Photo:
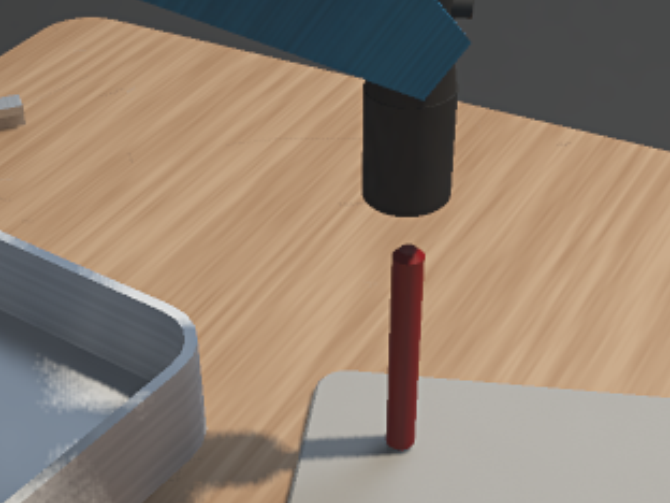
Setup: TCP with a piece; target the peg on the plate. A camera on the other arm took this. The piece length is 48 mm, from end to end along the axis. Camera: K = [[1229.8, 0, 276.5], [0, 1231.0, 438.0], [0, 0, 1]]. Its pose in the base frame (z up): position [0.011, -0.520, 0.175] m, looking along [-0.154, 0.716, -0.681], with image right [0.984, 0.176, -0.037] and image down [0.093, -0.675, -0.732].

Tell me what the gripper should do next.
Shift the piece 1 mm right and 1 mm towards the camera. Then slide it straight on.

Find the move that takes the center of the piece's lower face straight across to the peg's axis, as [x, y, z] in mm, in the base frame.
[0.9, -1.1, 0.0]

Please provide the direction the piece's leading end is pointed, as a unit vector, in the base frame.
[0.00, 0.00, -1.00]

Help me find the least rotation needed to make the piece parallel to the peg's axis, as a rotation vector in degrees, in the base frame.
[0, 0, 0]
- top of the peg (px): [408, 249]
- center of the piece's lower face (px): [406, 193]
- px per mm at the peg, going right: 5.7
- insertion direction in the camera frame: [0.04, 0.73, 0.68]
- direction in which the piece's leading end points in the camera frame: [0.04, 0.73, 0.68]
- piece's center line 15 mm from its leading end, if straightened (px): [409, 114]
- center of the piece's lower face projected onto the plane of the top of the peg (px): [404, 245]
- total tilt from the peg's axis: 0.0°
